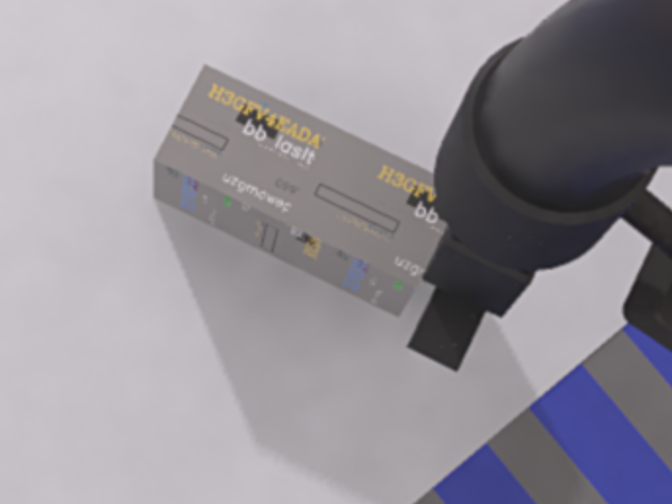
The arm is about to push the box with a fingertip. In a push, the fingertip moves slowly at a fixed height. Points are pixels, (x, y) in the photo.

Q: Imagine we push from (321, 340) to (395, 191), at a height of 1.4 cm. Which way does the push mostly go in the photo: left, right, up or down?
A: up

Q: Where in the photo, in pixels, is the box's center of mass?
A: (303, 193)

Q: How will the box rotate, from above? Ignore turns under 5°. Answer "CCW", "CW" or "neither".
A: CCW
